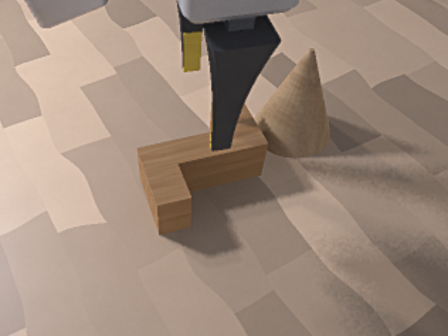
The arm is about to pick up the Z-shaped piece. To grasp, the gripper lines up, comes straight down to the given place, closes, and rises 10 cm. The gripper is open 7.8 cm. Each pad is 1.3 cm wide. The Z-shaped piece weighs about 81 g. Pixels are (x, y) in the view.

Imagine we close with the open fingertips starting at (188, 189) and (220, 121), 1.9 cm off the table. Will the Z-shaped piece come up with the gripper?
No.
